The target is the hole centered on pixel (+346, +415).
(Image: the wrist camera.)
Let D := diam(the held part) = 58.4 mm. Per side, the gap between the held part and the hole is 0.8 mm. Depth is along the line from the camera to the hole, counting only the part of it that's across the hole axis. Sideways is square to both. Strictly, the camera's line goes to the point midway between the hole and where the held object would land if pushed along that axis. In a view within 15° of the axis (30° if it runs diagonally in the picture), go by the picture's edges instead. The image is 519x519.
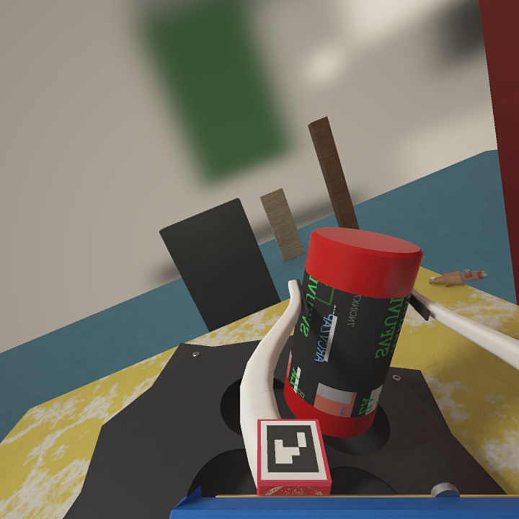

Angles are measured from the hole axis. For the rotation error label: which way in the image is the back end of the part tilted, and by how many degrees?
Right, 5°
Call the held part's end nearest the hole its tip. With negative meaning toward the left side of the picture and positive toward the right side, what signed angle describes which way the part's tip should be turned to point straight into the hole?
+5°
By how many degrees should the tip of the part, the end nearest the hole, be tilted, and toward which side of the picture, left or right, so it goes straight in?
5° to the right
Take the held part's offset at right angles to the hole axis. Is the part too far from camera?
No
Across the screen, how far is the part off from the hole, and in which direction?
14 mm to the left
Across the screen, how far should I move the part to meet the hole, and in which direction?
14 mm to the right
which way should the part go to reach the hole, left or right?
right
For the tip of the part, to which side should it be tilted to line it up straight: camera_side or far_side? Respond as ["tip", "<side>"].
["tip", "far_side"]
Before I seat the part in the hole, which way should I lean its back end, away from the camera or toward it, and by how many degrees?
Toward the camera, by 6 degrees.
